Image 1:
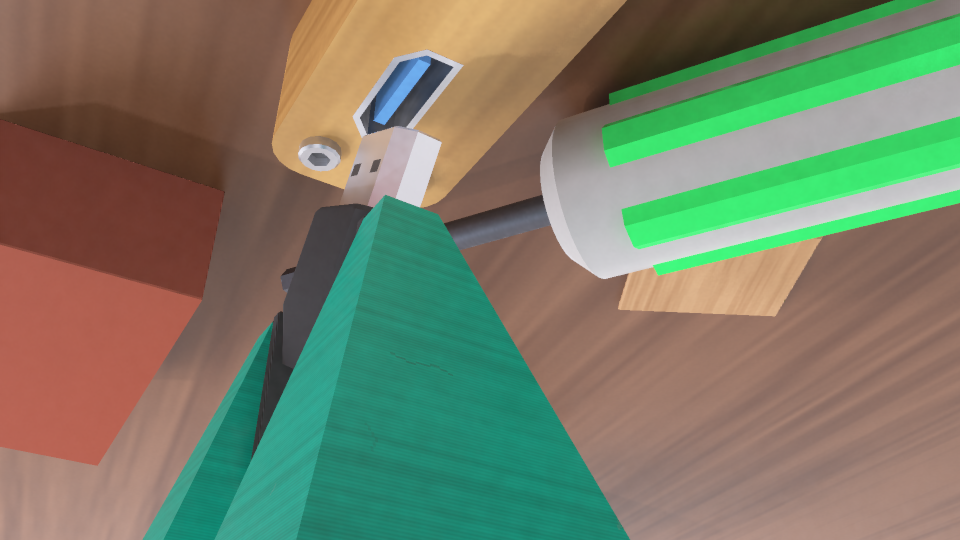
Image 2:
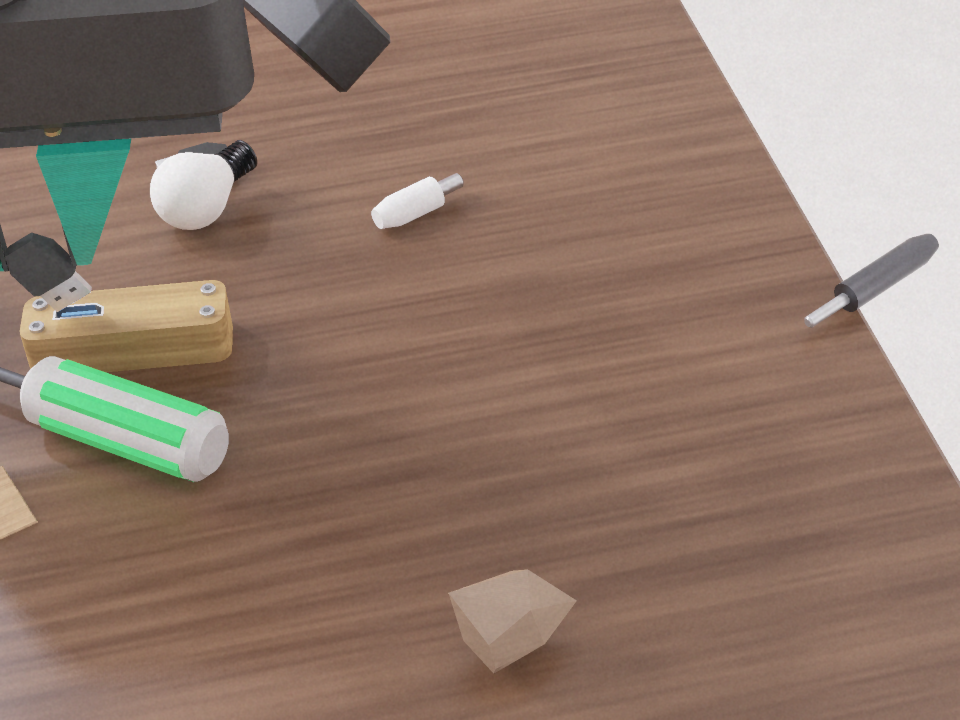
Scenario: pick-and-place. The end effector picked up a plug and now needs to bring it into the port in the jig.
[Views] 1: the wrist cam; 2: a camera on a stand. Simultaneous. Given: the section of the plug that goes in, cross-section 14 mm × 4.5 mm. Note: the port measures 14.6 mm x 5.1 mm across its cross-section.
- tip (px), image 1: (397, 138)
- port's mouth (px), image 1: (400, 99)
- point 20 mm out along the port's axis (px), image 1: (386, 252)
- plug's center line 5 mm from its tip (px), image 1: (382, 182)
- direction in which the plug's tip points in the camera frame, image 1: [0.31, -0.94, 0.12]
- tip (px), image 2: (75, 298)
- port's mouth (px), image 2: (78, 311)
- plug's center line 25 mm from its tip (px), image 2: (21, 246)
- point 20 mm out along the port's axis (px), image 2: (65, 262)
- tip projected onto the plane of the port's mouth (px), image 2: (78, 311)
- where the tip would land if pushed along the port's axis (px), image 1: (401, 99)
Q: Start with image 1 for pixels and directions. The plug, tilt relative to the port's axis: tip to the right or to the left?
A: right
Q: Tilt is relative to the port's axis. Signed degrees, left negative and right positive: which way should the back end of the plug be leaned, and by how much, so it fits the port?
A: +13°
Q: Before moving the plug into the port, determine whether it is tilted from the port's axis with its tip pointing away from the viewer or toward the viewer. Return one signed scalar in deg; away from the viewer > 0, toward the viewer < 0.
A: -27
